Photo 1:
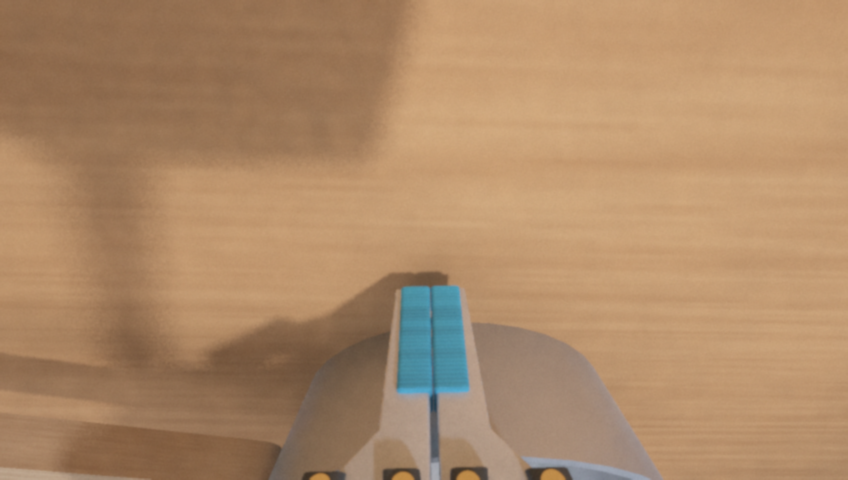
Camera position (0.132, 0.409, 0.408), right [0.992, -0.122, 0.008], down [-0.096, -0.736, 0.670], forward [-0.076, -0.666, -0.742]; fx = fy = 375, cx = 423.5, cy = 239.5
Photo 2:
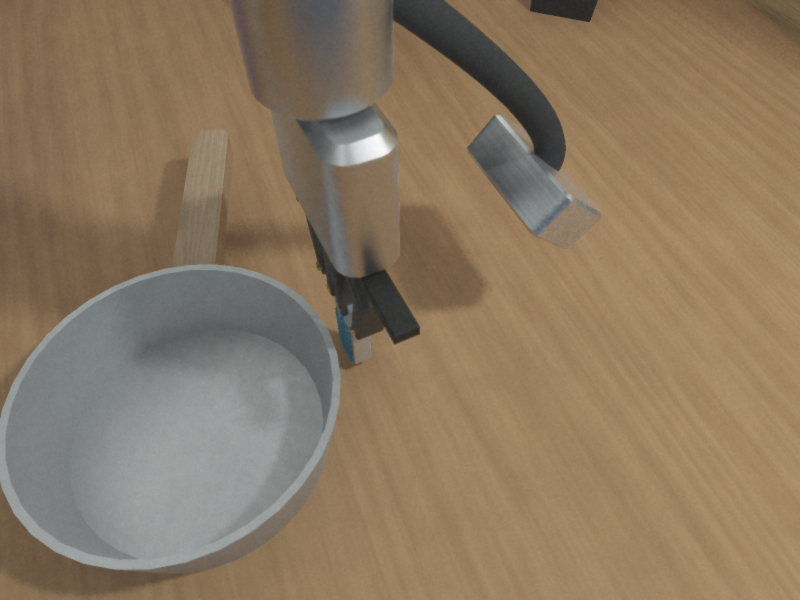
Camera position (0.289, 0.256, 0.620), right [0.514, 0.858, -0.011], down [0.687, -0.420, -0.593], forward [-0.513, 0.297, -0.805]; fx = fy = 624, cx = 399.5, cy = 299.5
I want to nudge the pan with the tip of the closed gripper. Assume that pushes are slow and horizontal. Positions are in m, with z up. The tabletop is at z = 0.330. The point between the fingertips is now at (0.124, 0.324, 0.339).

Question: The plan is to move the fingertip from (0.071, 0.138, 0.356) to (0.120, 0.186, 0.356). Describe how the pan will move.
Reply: It slides, and turns counterclockwise by about 15° (seen from above).
